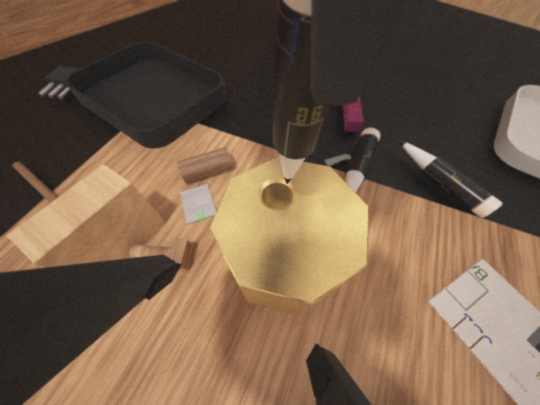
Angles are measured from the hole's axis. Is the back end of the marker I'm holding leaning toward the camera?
Yes.
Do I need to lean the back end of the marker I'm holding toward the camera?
No.
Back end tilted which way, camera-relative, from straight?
Toward the camera.
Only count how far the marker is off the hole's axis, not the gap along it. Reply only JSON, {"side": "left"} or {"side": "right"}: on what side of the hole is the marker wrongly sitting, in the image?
{"side": "right"}
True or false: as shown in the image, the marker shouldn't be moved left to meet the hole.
False
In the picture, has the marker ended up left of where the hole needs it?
No
